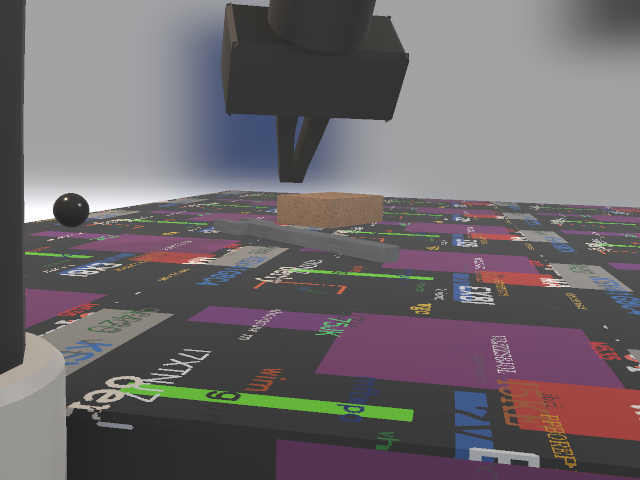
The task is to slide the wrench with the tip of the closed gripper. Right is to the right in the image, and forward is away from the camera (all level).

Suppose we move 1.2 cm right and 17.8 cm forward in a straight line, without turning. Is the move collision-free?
Yes.
